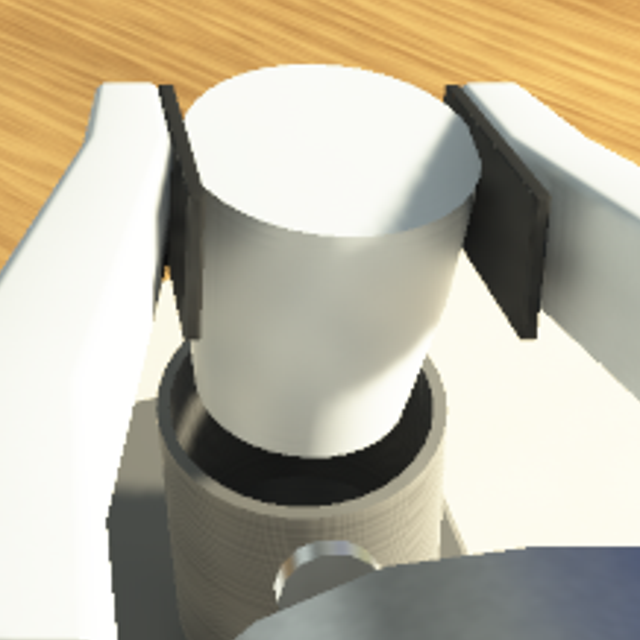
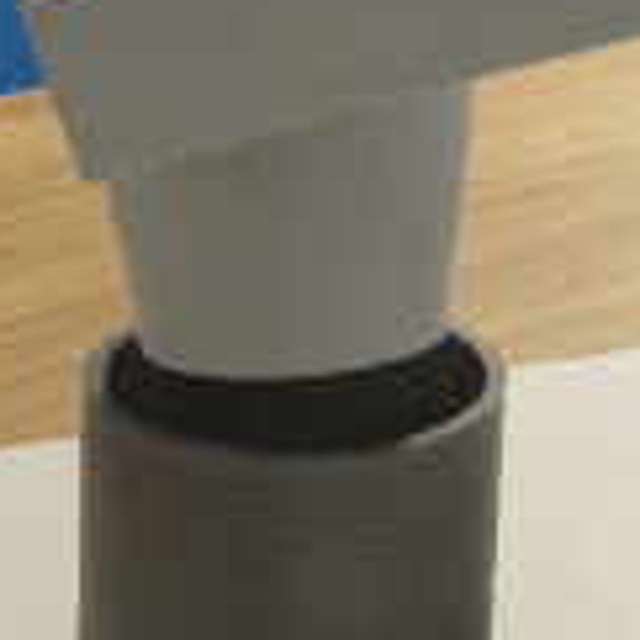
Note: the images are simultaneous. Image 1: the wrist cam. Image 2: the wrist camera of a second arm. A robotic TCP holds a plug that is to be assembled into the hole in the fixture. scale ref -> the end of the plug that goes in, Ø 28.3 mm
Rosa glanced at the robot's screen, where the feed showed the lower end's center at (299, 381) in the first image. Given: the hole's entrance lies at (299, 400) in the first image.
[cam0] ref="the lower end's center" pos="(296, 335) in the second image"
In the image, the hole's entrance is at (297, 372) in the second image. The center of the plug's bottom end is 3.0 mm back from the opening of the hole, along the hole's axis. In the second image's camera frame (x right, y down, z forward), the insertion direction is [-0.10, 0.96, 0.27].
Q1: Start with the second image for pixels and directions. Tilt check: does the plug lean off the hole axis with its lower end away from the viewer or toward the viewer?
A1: toward

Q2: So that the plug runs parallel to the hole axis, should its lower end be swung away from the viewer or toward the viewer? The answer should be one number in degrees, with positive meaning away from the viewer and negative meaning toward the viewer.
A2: 8

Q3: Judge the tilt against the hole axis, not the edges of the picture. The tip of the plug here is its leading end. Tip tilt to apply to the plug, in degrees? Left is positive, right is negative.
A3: +4°

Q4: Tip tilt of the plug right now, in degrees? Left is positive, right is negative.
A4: -4°

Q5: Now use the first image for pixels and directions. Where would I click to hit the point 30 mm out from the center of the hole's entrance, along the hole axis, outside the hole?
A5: (294, 208)

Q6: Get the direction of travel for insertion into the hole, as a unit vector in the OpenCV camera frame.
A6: [0.12, 0.76, 0.64]

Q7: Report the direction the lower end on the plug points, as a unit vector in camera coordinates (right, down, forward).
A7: [0.00, 0.82, 0.57]

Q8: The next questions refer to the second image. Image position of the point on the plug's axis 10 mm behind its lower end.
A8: (290, 210)

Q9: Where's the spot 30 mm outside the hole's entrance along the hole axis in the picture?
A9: (311, 4)

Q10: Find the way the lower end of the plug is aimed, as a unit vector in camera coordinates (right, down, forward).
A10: [0.01, 0.99, 0.15]

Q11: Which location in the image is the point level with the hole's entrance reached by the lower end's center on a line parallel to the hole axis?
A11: (295, 371)

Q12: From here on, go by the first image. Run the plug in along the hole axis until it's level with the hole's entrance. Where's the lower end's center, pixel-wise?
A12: (299, 399)
